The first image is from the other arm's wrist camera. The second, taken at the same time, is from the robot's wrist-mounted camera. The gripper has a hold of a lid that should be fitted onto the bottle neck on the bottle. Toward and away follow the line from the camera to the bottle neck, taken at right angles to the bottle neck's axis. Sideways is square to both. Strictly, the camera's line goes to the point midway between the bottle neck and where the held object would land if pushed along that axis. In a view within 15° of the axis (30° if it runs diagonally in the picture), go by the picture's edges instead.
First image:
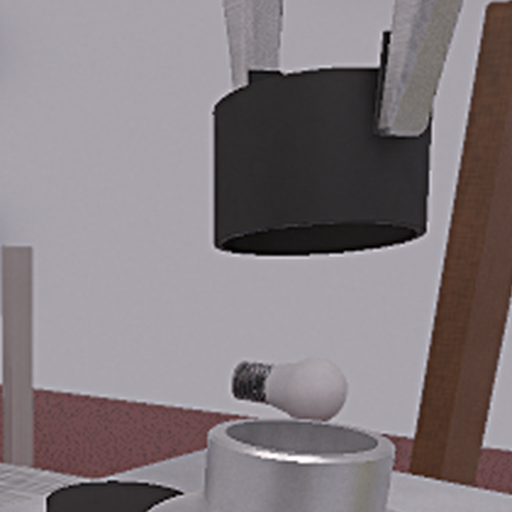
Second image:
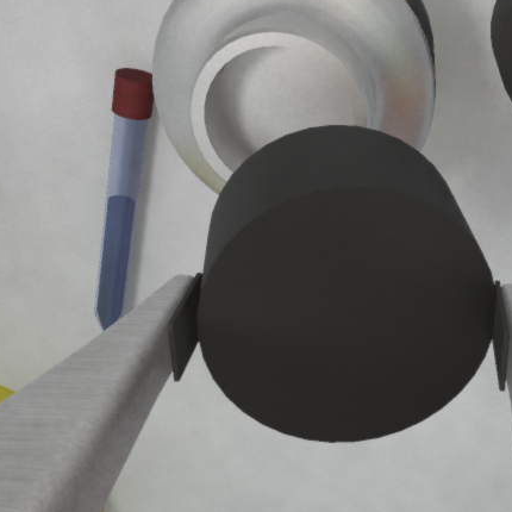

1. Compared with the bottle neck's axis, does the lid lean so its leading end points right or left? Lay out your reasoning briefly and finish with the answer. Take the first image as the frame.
Leading end at (317, 240)
20 mm back along its center line: (319, 148)
If it were straight, that would be at (327, 145)
The difference has a component of 8.6 px left
At about 4.48 px/mm, that's 8.6 / 4.48 = 1.9 mm
Its rear end leans asin(1.9 / 20) = 5° that way, so its leading end points right
So: Right
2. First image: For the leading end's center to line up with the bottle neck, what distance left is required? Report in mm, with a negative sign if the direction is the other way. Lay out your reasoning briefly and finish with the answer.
Leading end at (317, 240), bottle neck at (300, 436)
Gap along the axis ≈ 41.9 mm
Pushed straight on, it lands at (296, 418)
Its miss has a component of 5.7 px left
Scale that way ≈ 4.21 px/mm
Offset = 5.7 / 4.21 = 1.4 mm
So: -1.4
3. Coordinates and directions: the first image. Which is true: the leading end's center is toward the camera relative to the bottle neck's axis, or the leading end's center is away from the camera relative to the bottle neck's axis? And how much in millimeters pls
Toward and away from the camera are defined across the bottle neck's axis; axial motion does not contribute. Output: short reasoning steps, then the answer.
The first image: leading end at (317, 240), bottle neck at (300, 436)
The second image: leading end at (337, 245), bottle neck at (279, 122)
Let g be the gap along the axis, d the offset away from the first image's camera, and s the offset to the right in the first image
s ≈ -1.4 mm
In the first image it looks 45.2 mm out along the axis: 0.98 g + 0.21 d = 45.2
In the second image it looks 20.3 mm across the axis (right is positive): 0.99 d - 0.13 s = 20.3
Solving: g = 41.8 mm, d = 20.3 mm
So: Away, 20.3 mm
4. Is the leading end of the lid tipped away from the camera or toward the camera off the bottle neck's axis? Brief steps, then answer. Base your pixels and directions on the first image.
If it were straight, the lid would be seen about 90° from end-on
It's seen about 98° from end-on
Its rear end leans 98 - 90 = 8° away from the camera, so its leading end points toward the camera
So: Toward
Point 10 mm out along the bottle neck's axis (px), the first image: (305, 392)
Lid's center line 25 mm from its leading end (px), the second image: (348, 312)
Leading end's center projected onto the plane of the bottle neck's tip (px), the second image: (353, 167)
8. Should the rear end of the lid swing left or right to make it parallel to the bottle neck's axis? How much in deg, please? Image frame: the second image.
Left, 9°
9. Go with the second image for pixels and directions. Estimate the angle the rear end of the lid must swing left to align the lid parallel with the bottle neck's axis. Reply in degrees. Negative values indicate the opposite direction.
9
